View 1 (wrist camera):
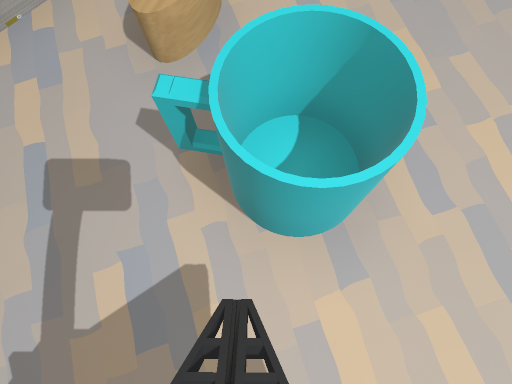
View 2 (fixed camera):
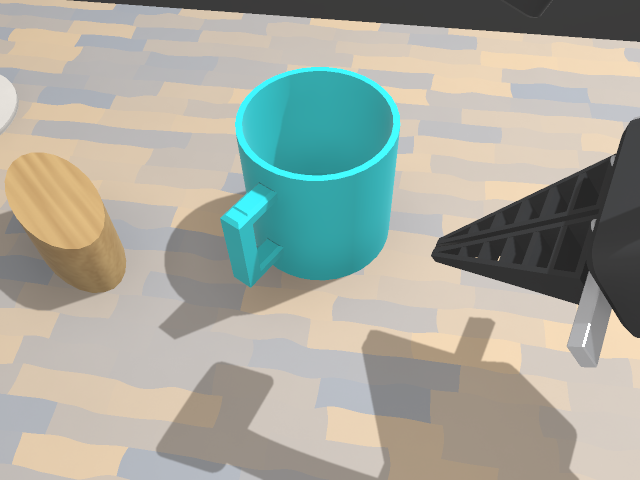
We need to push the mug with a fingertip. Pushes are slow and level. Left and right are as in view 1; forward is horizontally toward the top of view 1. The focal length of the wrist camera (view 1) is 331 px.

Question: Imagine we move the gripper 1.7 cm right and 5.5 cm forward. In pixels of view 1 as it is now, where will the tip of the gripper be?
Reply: (279, 169)

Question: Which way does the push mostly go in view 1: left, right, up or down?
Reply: up

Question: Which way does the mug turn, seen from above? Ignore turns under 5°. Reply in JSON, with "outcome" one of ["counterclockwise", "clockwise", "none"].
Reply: {"outcome": "none"}

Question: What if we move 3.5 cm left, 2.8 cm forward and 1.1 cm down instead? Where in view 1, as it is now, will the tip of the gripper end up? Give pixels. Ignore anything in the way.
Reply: (161, 237)

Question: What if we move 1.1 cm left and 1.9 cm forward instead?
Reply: (211, 252)

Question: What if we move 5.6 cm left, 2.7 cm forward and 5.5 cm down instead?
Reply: (146, 253)

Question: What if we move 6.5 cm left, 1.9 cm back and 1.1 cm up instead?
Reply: (41, 362)

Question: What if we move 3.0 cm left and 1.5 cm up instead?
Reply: (145, 302)

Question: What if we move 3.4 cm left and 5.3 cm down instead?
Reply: (180, 304)

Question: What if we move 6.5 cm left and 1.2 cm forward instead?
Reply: (75, 271)
